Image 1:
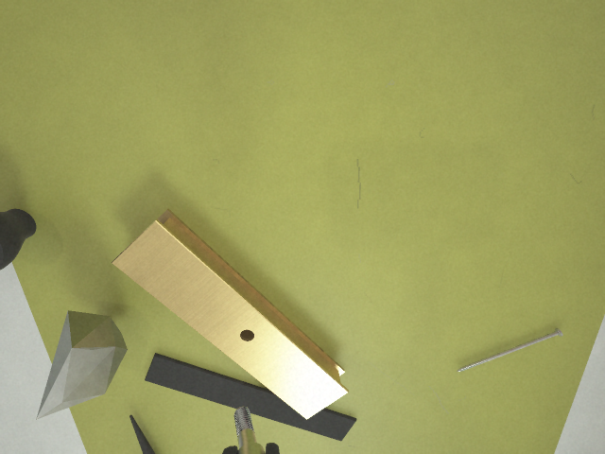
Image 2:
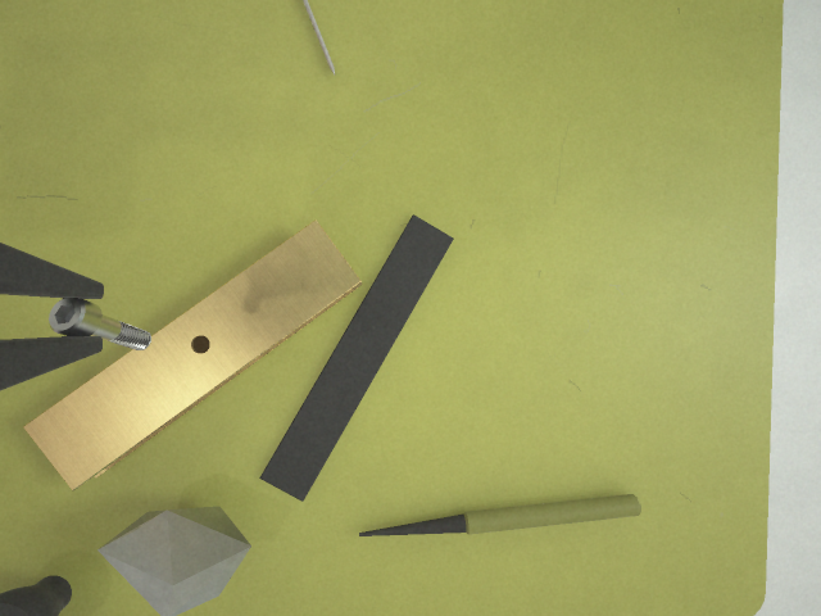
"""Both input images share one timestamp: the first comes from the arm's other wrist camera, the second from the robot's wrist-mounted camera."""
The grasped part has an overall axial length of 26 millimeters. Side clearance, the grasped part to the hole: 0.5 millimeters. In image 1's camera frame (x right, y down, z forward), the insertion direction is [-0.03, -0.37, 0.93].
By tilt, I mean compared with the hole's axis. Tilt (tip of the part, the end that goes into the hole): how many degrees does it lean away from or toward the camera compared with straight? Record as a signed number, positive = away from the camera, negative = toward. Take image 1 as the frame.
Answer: 17°
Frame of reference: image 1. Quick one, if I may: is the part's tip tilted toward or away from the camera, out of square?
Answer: Away
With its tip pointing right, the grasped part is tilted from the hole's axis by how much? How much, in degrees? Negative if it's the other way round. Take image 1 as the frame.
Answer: -13
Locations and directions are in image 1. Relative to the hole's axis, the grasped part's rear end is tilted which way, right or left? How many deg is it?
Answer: 13° right
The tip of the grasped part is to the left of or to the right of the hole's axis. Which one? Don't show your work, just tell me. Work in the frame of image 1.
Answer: Right
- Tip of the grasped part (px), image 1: [241, 413]
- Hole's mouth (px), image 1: [247, 335]
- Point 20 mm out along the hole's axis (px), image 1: [241, 366]
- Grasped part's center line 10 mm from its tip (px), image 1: [245, 432]
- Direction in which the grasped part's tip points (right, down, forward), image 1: [-0.30, -0.12, 0.95]
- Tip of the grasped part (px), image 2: [142, 341]
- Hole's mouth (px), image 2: [200, 344]
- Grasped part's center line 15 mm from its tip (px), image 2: [102, 326]
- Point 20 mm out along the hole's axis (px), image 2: [178, 348]
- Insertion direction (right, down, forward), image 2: [-0.08, 0.02, 1.00]
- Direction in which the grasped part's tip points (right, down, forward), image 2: [0.13, 0.31, 0.94]
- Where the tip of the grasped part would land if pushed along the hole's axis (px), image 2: [200, 335]
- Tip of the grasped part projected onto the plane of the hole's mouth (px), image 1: [254, 335]
